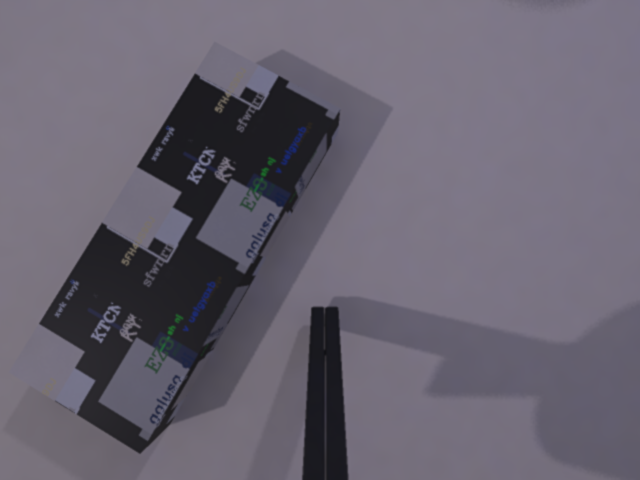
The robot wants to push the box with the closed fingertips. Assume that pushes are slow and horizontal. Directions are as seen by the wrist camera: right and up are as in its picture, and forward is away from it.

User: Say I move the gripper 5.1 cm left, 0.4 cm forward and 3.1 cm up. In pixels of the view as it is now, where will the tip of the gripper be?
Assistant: (213, 246)

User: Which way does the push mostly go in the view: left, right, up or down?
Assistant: left

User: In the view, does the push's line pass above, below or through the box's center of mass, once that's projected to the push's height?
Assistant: Through it

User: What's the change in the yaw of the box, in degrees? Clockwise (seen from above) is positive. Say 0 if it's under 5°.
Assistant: 0

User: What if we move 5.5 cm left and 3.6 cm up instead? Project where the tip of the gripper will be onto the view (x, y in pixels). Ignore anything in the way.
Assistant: (201, 236)

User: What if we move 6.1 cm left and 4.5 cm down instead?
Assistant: (189, 416)
